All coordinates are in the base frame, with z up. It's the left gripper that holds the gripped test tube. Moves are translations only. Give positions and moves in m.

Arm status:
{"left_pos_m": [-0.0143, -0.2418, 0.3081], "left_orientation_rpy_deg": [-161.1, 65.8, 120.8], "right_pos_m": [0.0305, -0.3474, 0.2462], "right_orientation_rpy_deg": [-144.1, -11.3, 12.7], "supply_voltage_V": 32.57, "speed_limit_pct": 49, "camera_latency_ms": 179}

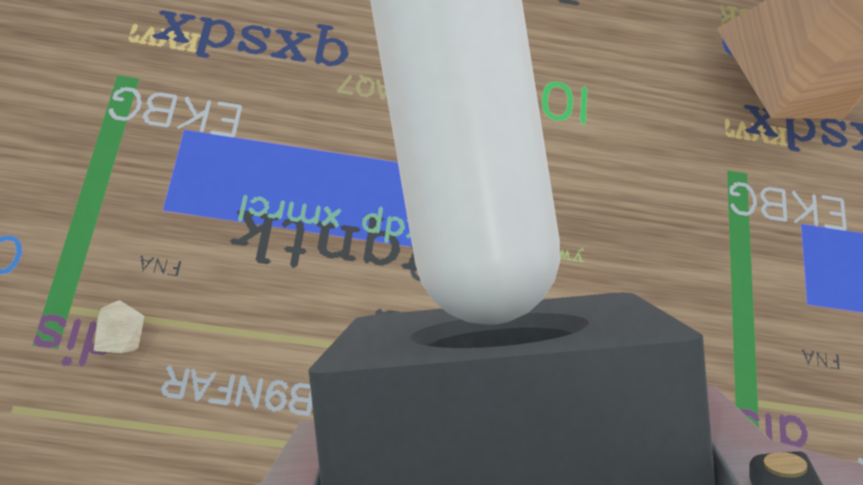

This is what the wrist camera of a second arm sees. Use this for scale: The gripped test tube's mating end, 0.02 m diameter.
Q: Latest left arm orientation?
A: [-161.1, 65.8, 120.8]

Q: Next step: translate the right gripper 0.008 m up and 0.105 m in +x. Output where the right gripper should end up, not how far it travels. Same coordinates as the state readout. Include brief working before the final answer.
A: Now at [0.0305, -0.3474, 0.2462]
Move by [0.1050, 0.0000, 0.0080]
x: 0.0305 + 0.1050 = 0.1355
y: -0.3474 + 0.0000 = -0.3474
z: 0.2462 + 0.0080 = 0.2542
Answer: [0.1355, -0.3474, 0.2542]
